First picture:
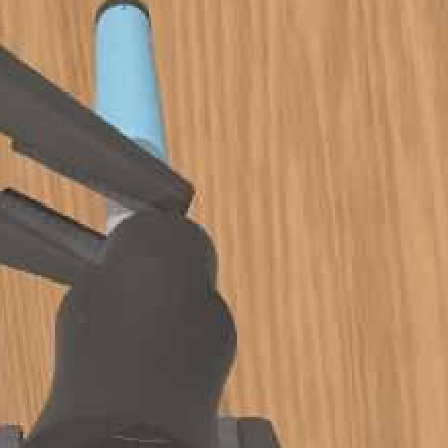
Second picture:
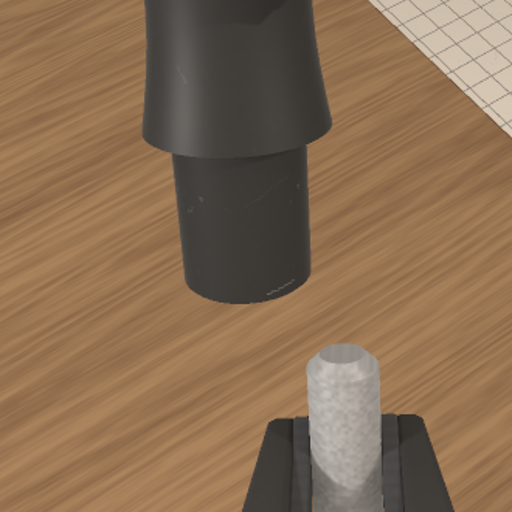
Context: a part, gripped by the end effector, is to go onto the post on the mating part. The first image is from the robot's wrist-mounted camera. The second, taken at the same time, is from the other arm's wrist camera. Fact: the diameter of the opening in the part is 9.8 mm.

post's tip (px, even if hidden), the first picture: (139, 285)
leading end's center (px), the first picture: (159, 261)
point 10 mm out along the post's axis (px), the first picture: (142, 324)
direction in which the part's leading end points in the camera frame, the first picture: [0.13, -0.37, 0.92]
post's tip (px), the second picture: (342, 353)
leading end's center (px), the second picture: (248, 273)
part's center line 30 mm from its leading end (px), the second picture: (230, 19)
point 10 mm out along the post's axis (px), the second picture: (339, 277)
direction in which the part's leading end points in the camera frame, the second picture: [0.02, 0.92, 0.40]
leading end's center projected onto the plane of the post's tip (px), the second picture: (254, 362)
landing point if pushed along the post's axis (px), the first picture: (155, 218)

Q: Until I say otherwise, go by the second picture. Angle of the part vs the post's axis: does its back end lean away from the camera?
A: no

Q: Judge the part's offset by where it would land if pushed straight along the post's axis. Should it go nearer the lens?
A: No

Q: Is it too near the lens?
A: Yes

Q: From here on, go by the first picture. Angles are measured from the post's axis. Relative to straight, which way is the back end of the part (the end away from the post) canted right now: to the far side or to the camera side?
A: Camera side

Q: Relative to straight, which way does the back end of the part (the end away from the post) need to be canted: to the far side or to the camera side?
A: Far side
